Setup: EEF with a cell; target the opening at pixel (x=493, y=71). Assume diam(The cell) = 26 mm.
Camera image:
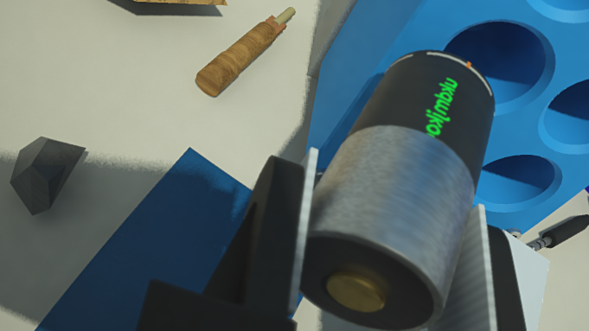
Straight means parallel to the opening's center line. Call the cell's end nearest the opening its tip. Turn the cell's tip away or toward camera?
toward

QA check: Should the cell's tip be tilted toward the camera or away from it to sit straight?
The tip should be tilted 12° toward the camera.

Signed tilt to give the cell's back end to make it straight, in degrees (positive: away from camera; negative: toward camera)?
+12°

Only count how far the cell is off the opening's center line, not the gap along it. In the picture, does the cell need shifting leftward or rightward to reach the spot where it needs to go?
It needs shifting rightward.

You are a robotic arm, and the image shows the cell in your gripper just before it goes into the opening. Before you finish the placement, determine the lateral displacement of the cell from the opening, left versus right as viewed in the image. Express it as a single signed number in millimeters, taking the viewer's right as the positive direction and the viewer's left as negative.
-13.9 mm

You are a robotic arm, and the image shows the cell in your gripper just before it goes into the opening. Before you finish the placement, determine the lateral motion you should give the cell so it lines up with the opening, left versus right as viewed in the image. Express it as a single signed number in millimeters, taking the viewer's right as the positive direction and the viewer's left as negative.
+13.9 mm

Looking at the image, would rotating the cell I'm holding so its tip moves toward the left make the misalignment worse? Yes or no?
No

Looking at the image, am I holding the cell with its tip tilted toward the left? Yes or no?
No

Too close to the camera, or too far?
Too close.

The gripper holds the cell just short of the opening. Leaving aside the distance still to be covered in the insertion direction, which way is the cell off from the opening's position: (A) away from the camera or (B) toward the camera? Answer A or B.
B

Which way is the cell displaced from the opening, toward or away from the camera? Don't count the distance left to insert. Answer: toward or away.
toward
